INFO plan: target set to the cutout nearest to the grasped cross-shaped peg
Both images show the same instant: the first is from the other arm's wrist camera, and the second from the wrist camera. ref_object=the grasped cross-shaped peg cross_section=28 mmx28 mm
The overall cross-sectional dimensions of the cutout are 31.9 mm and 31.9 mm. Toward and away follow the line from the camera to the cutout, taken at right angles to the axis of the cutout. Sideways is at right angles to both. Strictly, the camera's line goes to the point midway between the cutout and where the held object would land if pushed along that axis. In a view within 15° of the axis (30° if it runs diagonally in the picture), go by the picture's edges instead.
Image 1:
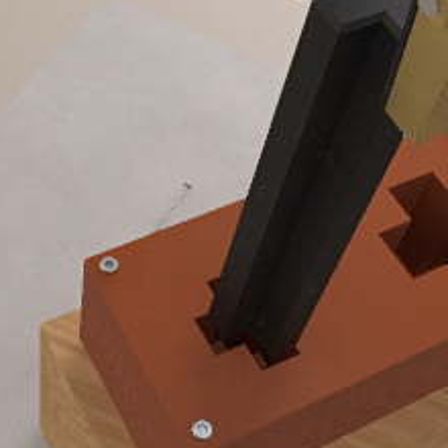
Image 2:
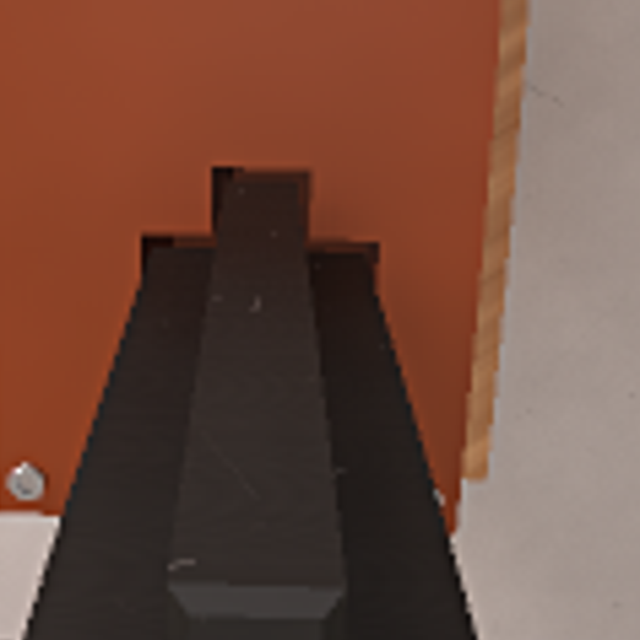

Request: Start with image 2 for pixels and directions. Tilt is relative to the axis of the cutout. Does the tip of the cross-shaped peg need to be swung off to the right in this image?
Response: Yes.

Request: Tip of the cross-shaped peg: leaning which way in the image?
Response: Left

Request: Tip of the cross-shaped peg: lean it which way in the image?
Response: Right

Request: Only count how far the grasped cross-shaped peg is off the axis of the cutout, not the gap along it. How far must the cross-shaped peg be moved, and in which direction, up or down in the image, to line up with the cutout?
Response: 1 mm down

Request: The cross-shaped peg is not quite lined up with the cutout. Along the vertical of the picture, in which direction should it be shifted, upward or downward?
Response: Downward

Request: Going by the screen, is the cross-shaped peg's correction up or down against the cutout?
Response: The correction is down on the screen.
